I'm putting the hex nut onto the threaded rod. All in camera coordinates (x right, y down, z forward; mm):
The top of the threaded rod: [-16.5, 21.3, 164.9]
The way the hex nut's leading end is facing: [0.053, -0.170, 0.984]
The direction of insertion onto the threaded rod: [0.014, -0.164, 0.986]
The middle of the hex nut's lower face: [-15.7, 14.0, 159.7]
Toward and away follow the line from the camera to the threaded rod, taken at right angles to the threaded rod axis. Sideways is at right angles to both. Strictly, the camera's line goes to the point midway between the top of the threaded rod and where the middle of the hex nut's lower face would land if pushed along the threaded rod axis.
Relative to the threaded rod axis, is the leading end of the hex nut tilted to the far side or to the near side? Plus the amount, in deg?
near side, 1°
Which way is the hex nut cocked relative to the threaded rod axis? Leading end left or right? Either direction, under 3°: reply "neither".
neither
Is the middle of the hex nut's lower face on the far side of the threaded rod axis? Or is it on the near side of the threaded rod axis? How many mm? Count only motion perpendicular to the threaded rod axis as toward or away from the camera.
near side, 7.7 mm
